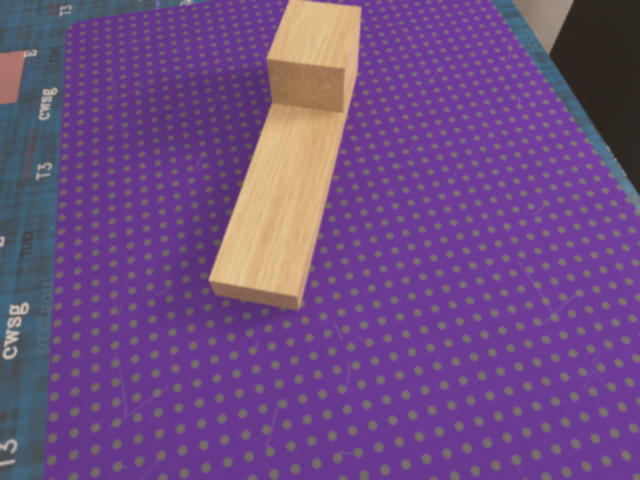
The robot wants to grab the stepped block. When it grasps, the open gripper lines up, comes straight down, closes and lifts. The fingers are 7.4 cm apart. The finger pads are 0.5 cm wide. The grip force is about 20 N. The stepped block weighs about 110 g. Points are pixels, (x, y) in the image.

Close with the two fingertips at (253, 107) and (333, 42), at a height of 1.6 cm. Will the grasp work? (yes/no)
yes
